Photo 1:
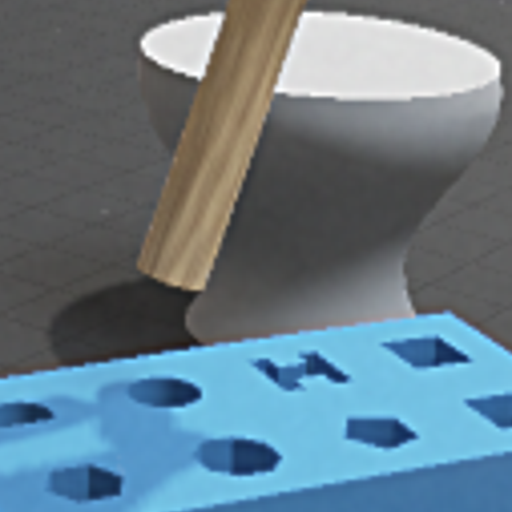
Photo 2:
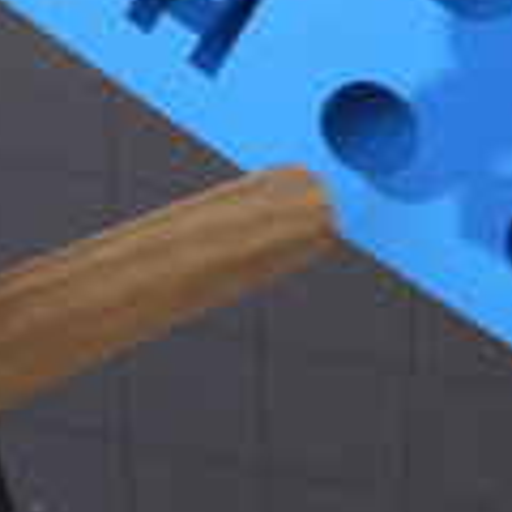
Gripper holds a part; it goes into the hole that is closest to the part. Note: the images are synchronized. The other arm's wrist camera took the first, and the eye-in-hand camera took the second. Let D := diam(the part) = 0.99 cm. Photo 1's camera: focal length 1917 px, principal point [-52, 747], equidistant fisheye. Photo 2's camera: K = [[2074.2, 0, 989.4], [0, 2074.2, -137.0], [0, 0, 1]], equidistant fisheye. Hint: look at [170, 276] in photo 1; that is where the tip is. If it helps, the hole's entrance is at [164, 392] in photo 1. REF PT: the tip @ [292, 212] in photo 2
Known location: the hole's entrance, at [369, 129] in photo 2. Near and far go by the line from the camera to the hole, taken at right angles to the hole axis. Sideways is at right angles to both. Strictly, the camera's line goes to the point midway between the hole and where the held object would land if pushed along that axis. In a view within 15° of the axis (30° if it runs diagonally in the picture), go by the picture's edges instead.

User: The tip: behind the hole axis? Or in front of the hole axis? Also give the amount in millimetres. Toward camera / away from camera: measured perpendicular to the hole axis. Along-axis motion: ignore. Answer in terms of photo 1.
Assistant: Behind, 3.8 mm
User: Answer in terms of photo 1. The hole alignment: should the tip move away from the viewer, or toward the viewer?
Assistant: Toward
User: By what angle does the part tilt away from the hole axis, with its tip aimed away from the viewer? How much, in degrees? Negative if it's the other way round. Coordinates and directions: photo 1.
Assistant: -9
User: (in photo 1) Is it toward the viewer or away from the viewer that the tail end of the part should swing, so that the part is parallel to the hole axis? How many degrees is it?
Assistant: Toward, 9°
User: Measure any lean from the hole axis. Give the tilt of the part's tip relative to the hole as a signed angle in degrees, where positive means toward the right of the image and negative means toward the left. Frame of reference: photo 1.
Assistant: -17°
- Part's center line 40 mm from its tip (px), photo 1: [264, 9]
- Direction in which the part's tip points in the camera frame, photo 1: [-0.29, 0.85, 0.44]
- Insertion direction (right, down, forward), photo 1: [0.02, 0.82, 0.57]
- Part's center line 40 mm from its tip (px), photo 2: [21, 330]
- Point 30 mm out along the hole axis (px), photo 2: [280, 268]
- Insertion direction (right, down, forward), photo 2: [0.00, -0.30, 0.95]
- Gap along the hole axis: 16.2 mm
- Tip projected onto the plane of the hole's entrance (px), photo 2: [339, 141]
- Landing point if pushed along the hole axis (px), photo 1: [166, 381]
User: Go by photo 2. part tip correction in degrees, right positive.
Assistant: -19
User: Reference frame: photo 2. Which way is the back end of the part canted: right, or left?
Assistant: It's canted left.
